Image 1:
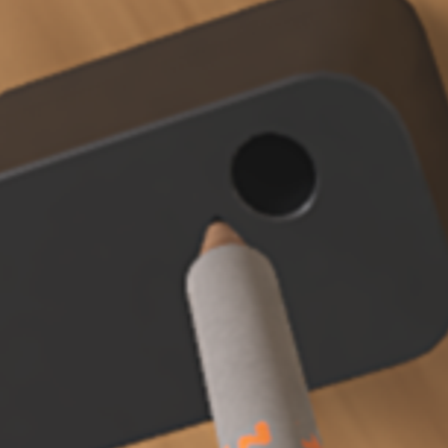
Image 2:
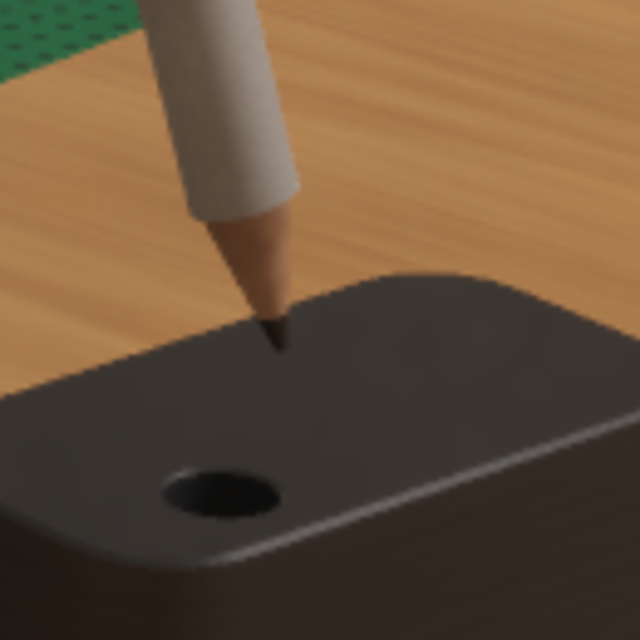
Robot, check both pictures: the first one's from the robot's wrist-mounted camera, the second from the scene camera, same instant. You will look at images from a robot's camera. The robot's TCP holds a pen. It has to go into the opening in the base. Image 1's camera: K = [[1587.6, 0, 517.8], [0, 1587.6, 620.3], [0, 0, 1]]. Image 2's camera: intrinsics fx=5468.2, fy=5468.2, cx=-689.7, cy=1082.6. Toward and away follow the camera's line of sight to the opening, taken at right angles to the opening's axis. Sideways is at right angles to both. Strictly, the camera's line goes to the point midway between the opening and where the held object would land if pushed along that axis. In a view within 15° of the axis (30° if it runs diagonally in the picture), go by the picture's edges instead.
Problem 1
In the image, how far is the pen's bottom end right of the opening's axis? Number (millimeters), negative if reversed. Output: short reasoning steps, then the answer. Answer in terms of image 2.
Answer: Leading end at (281, 350), opening at (221, 492)
Gap along the axis ≈ 13.0 mm
Pushed straight in, it lands at (271, 480)
Its miss has a component of 49.2 px right
Scale that way ≈ 10.95 px/mm
Offset = 49.2 / 10.95 = 4.5 mm
=> +4.5
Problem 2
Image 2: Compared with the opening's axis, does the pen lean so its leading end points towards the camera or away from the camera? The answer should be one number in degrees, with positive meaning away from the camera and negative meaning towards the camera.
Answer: -2
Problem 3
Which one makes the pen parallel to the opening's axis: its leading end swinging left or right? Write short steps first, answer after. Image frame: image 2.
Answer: Leading end at (281, 350)
30 mm back along its center line: (205, 41)
If it were straight, that would be at (305, 36)
The difference has a component of 99.8 px left
At about 11.38 px/mm, that's 99.8 / 11.38 = 8.8 mm
Its rear end leans asin(8.8 / 30) = 17° that way, so its leading end points right
=> Left
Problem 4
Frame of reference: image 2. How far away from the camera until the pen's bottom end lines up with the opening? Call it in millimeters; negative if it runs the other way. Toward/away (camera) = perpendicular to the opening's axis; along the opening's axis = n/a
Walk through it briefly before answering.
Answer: Image 2: leading end at (281, 350), opening at (221, 492)
Image 1: leading end at (216, 218), opening at (273, 176)
Let g be the gap along the axis, d the offset away from image 2's camera, and s the offset to the right in image 2
s ≈ 4.5 mm
In image 2 it looks 13.2 mm out along the axis: 0.91 g + 0.41 d = 13.2
In image 1 it looks 7.2 mm out along the axis: 0.34 g + 0.94 d - 0.07 s = 7.2
Solving: g = 13.0 mm, d = 3.3 mm
=> -3.3
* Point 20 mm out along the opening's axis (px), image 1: (253, 233)
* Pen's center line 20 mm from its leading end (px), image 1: (237, 308)
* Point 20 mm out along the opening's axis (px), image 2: (236, 289)
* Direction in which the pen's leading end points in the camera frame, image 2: [0.30, 0.87, 0.40]
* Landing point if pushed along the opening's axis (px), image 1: (230, 183)
